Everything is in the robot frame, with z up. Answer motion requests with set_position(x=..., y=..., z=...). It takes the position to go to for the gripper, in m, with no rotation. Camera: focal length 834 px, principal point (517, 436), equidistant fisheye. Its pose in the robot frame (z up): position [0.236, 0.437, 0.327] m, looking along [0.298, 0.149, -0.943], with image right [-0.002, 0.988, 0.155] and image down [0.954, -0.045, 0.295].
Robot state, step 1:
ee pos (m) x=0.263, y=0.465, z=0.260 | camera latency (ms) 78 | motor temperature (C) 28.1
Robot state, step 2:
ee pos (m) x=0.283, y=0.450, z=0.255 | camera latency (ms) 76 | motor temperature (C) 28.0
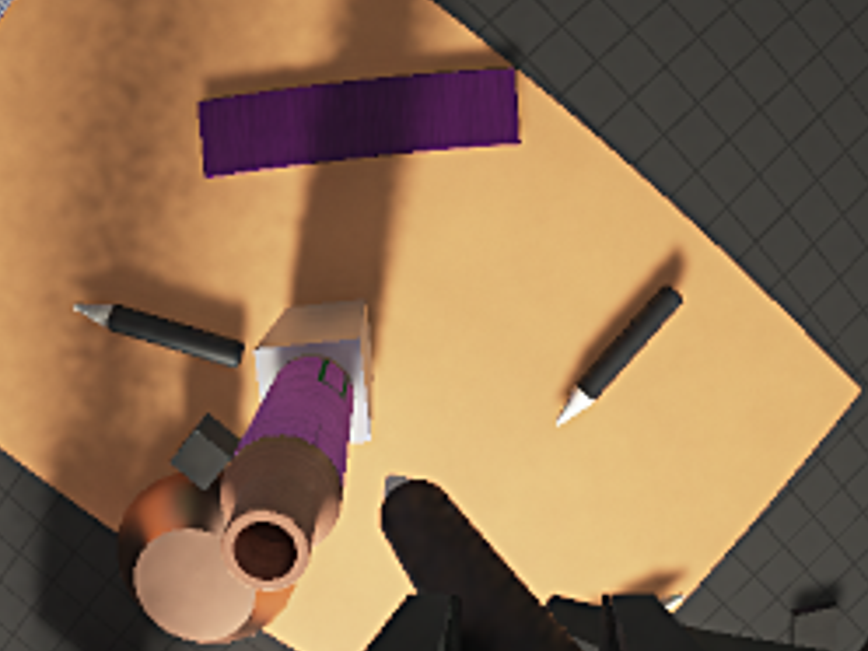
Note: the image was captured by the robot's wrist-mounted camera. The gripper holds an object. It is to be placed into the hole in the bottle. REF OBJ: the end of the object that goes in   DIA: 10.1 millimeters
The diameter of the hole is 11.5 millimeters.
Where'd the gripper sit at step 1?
x=0.263, y=0.465, z=0.260
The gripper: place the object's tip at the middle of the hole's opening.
set_position(x=0.297, y=0.427, z=0.251)
